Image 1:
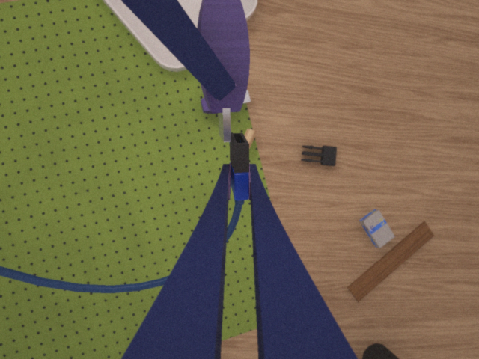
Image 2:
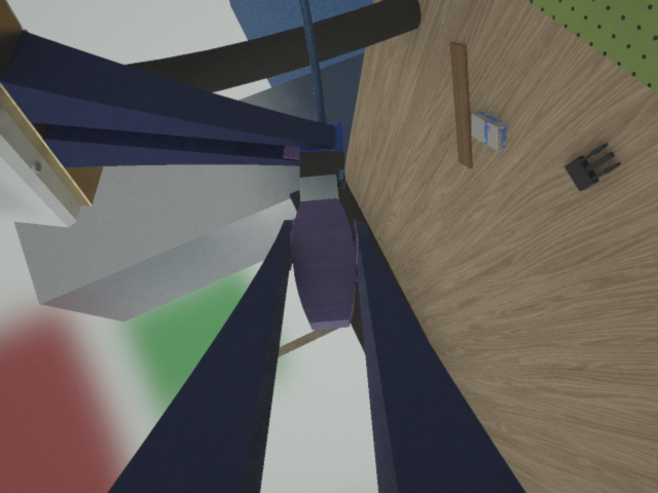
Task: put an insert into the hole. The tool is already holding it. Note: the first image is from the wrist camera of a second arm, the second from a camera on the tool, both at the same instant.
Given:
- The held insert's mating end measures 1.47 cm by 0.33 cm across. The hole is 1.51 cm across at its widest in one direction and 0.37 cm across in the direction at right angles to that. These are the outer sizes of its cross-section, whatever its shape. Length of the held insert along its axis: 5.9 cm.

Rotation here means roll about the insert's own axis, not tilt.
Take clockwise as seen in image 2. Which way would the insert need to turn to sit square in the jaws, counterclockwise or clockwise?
clockwise
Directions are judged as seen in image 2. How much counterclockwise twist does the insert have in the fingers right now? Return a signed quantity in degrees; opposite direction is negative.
4
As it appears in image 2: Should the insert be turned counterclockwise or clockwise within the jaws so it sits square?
clockwise
